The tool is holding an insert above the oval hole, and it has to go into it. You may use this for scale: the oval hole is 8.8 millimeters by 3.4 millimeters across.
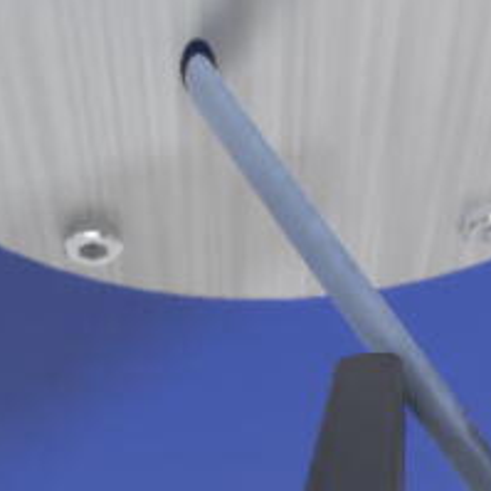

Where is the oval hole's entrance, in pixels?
x=198, y=69
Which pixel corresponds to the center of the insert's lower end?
x=200, y=82
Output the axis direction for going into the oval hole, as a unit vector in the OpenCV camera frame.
[-0.13, -0.88, 0.46]
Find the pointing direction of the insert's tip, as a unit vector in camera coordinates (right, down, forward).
[-0.55, -0.76, 0.35]
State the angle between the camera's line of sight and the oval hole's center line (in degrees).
50°
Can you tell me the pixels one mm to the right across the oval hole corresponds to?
10.8
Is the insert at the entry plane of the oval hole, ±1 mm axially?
yes
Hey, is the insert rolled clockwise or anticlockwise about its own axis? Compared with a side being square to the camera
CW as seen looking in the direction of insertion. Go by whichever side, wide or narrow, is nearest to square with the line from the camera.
clockwise
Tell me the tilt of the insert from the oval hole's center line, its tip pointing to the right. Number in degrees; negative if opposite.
-26
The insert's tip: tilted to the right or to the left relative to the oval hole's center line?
left
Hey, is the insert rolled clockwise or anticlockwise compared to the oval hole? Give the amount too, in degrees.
anticlockwise, 7°
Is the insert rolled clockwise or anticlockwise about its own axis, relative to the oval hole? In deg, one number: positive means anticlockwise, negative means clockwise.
7
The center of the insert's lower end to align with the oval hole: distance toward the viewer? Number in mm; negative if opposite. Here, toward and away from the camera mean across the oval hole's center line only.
0.9
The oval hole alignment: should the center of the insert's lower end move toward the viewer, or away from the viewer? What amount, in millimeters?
toward, 0.9 mm
